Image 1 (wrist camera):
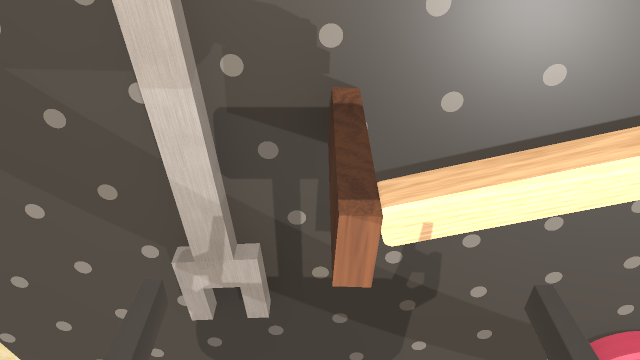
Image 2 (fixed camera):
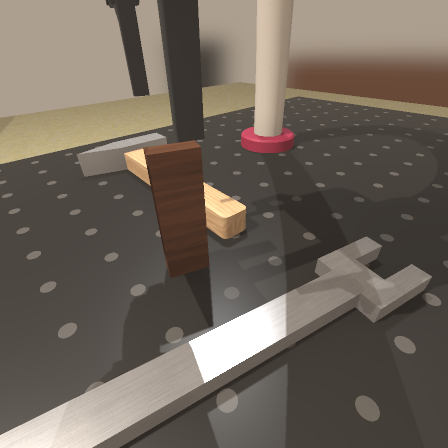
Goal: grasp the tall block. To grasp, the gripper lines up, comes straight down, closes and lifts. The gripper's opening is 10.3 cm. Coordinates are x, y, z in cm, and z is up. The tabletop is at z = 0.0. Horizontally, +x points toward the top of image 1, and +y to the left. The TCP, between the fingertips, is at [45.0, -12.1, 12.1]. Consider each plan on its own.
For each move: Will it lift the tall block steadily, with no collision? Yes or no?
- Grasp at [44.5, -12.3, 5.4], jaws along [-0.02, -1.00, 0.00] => Yes
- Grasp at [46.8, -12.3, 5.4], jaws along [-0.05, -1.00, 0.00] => No
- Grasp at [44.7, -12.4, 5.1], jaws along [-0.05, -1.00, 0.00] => Yes
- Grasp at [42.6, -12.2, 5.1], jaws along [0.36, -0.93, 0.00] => No
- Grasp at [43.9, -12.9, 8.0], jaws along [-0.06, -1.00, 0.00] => Yes
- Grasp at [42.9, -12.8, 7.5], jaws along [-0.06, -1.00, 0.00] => Yes
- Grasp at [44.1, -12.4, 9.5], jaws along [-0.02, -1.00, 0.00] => Yes
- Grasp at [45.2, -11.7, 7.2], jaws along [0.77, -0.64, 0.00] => No
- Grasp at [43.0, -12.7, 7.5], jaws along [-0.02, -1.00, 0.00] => Yes
